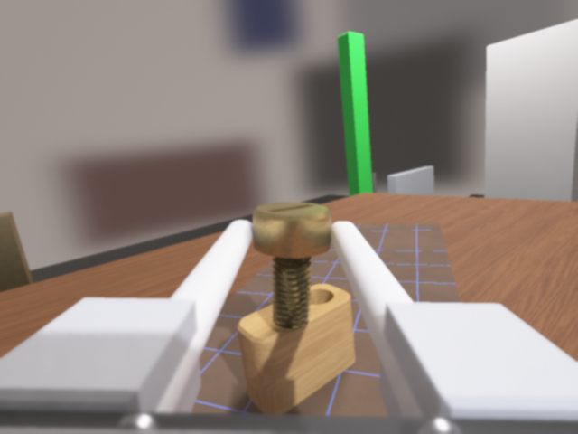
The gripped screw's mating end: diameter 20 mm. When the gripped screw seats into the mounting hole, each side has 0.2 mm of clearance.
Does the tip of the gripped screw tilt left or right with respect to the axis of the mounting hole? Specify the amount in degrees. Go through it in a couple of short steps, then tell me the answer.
Tip at [291, 322]
50 mm back along its center line: [292, 229]
If it were straight, that would be at [279, 230]
The difference has a component of 12.6 px right
At about 2.04 px/mm, that's 12.6 / 2.04 = 6.2 mm
Its upper end leans asin(6.2 / 50) = 7° that way, so its tip points left
Answer: left, 7°

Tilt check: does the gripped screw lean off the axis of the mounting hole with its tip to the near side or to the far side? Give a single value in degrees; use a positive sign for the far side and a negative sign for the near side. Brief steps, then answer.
If it were straight, the gripped screw would be seen about 59° from end-on
It's seen about 59° from end-on
Its upper end leans 59 - 59 = 0°
Answer: 0

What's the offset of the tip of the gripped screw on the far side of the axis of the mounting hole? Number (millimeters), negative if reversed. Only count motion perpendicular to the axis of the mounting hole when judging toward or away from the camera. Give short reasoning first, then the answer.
Tip at [291, 322], mounting hole at [317, 296]
Gap along the axis ≈ 2.5 mm
Pushed straight in, it lands at [291, 326]
Its miss has a component of 26.9 px to the near side
Scale that way ≈ 0.88 px/mm
Offset = 26.9 / 0.88 = 30.6 mm
Answer: -30.6
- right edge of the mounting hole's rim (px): [333, 294]
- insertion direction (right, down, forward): [0.12, 0.97, 0.21]
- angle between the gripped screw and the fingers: 90°
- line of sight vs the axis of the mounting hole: 63°
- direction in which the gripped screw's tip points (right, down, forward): [-0.01, 0.98, 0.22]
